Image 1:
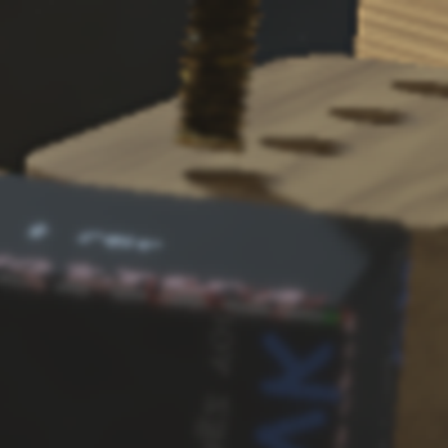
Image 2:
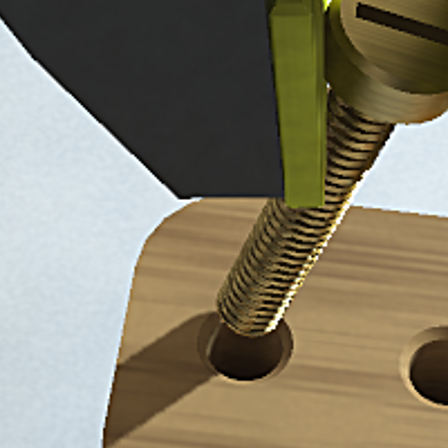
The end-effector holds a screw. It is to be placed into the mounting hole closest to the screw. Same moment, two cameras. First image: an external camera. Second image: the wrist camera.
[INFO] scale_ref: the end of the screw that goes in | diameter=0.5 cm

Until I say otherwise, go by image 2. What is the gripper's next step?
Swing the screw's tail end 15 degrees left, pivoting on its tip. Move the screw 1.8 mm toward the camera. Then push it straight in.
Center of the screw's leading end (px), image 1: (208, 147)
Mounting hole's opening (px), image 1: (234, 178)
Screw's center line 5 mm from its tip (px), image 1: (218, 67)
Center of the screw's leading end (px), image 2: (247, 309)
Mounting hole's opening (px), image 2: (245, 343)
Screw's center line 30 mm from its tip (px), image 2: (391, 54)
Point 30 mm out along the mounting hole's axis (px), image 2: (258, 82)
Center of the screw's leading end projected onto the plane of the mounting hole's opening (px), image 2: (246, 321)
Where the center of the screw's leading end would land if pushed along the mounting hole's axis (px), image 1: (207, 174)

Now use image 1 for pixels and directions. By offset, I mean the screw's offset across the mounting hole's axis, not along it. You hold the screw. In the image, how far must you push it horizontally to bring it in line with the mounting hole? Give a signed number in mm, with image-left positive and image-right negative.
-1.8 mm
